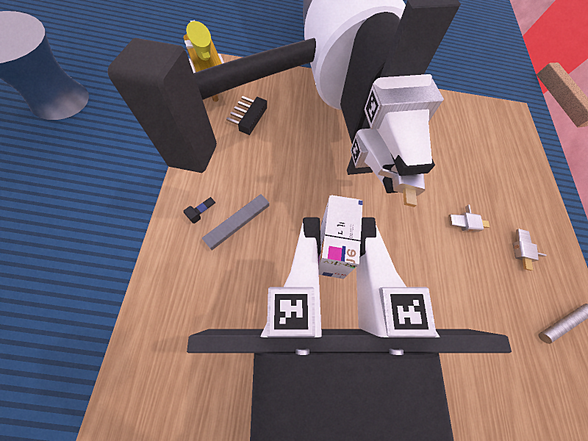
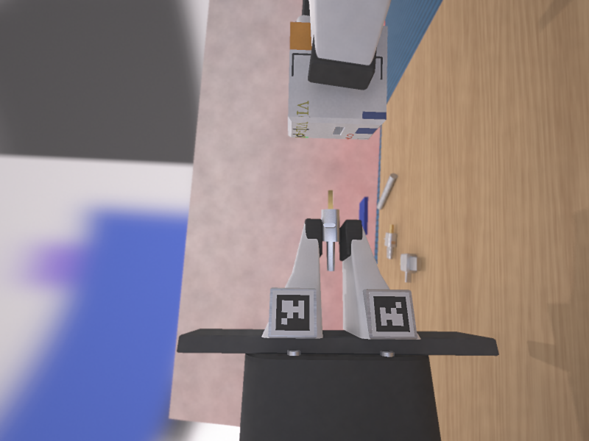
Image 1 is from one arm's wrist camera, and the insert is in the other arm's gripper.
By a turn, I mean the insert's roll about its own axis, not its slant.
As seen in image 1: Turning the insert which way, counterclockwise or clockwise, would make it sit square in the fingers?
counterclockwise
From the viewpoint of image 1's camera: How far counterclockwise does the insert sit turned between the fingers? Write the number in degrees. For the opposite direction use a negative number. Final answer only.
-12
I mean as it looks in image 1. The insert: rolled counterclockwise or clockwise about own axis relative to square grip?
clockwise
